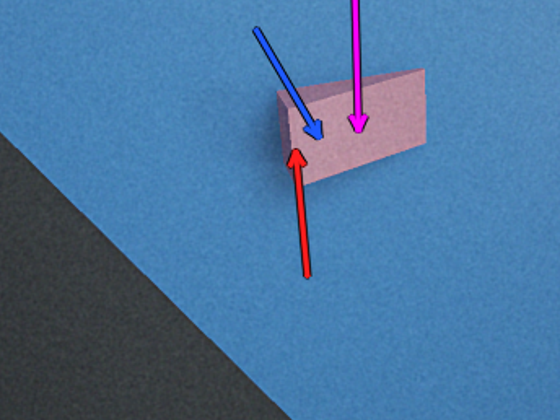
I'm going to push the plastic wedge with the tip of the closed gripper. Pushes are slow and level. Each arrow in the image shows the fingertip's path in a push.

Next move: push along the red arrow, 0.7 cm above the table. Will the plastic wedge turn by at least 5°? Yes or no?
Yes

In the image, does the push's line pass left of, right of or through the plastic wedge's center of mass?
Left of it

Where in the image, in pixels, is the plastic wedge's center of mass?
(337, 125)

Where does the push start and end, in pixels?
From (307, 275) to (295, 151)
